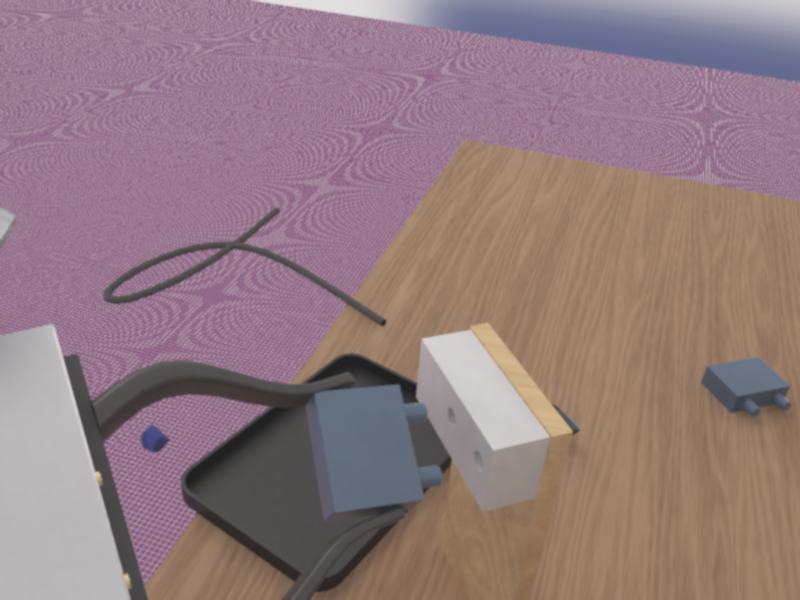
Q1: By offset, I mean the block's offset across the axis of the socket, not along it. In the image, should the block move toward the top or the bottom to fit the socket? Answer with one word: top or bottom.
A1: bottom
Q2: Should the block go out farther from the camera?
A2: Yes
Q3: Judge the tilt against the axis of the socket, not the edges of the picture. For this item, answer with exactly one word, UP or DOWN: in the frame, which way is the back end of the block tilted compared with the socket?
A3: UP
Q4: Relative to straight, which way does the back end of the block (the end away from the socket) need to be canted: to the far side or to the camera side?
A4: Far side
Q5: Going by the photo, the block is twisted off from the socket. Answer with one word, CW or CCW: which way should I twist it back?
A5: CCW
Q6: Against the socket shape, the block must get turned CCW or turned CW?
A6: CCW
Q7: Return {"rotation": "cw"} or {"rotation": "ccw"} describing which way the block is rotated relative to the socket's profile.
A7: {"rotation": "cw"}
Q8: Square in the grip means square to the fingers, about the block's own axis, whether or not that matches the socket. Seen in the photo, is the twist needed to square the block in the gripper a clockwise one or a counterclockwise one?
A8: It's a clockwise twist.
